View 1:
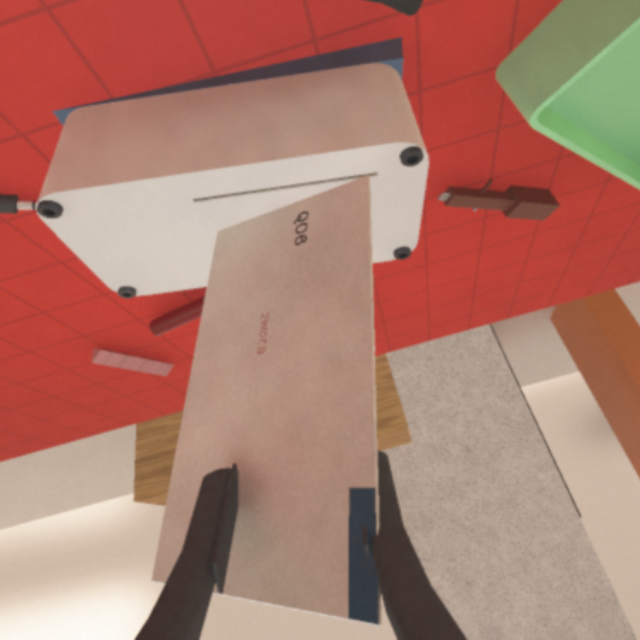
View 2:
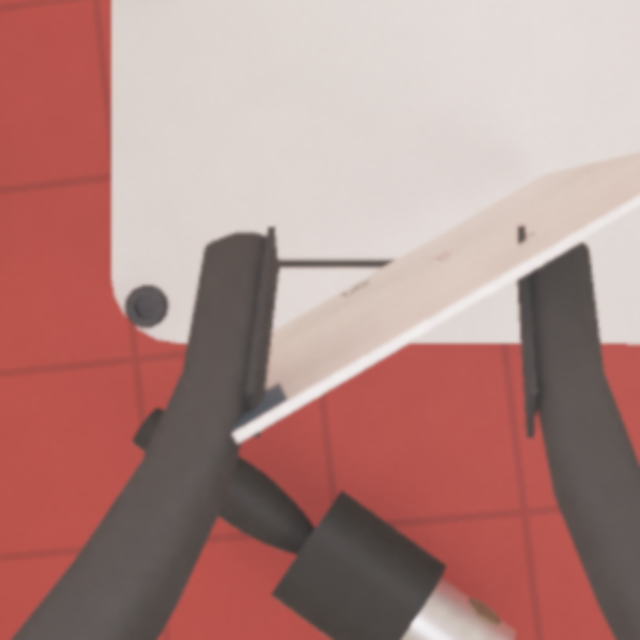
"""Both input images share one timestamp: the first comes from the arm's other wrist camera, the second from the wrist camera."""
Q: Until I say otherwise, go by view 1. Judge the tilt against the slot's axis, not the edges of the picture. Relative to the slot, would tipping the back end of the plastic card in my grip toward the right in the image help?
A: Yes
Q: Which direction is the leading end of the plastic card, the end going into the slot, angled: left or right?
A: right
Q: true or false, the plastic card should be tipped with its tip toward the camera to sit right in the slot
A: false
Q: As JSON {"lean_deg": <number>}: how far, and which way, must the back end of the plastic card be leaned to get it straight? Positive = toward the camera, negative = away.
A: {"lean_deg": 5}
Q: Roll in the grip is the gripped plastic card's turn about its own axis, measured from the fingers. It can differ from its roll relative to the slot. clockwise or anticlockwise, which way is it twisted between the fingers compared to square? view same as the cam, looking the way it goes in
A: anticlockwise
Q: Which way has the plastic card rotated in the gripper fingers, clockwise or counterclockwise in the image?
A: Counterclockwise
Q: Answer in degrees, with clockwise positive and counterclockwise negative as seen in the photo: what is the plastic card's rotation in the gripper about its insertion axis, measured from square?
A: -30°
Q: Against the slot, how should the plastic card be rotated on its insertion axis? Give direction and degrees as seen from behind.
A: Clockwise 29°
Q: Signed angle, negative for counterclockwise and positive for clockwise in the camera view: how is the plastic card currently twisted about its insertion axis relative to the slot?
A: -29°
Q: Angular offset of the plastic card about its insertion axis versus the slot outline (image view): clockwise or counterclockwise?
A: counterclockwise
